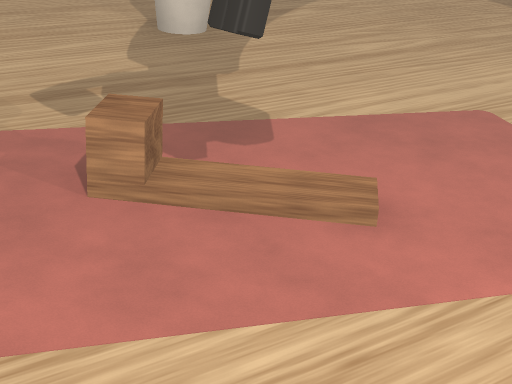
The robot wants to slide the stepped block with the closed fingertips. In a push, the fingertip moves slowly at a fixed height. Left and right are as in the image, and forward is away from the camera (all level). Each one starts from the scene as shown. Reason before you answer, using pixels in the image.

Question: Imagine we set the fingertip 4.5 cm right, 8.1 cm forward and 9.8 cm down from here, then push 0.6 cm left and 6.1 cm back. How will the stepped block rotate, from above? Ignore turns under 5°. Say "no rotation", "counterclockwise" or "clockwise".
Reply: Center of mass: [191, 167]
Path: [302, 164] to [297, 204]
Looking along the push, its line passes 6.2 cm left of the center of mass.
Pushing on the left turns it clockwise.
Answer: clockwise

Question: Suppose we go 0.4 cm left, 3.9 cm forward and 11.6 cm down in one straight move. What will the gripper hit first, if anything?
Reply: Path of the gripper's tip: [234, 32] to [219, 214]
Height above the table: 10.3 cm to -1.3 cm
After 9.6 cm, a finger hits the stepped block at [231, 178].
Answer: The stepped block

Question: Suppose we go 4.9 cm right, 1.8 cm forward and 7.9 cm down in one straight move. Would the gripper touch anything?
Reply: Path of the gripper's tip: [234, 32] to [317, 175]
Height above the table: 10.3 cm to 2.3 cm
Nothing is in the way.
Answer: No
